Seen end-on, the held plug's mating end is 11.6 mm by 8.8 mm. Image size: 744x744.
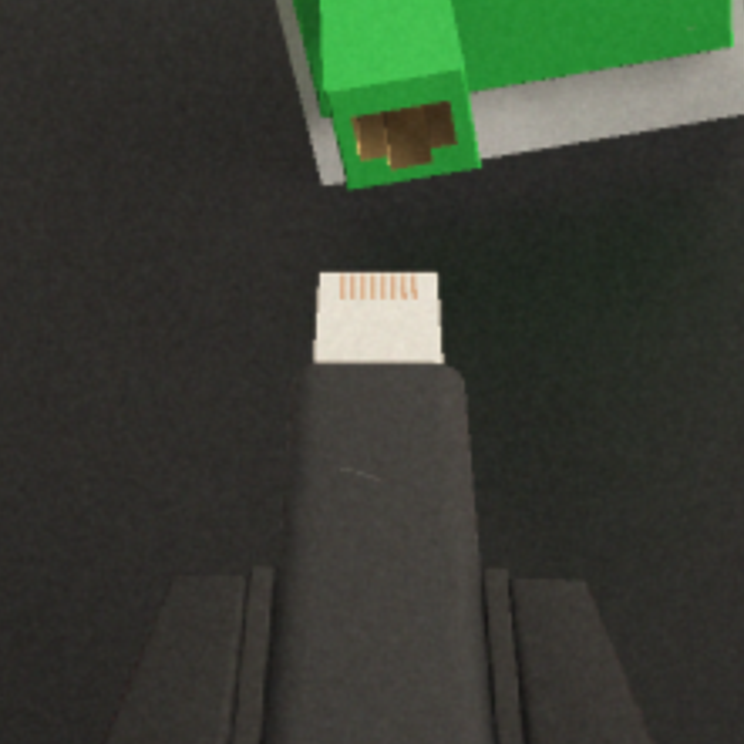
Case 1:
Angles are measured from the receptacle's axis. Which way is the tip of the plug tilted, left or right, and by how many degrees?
Right, 3 degrees
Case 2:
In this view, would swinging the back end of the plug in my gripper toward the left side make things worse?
Yes
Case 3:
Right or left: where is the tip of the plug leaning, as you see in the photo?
right
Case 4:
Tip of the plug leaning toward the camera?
No
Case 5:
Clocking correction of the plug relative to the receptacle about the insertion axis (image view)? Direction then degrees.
CCW 10 deg
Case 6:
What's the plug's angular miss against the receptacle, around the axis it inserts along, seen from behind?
10 degrees clockwise
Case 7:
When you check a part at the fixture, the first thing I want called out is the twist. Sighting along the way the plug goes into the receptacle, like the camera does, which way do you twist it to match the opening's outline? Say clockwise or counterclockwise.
counterclockwise
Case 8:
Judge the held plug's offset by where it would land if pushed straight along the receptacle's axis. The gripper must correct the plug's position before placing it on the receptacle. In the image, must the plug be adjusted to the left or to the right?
To the right
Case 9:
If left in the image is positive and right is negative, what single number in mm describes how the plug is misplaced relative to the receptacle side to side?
+4.7 mm
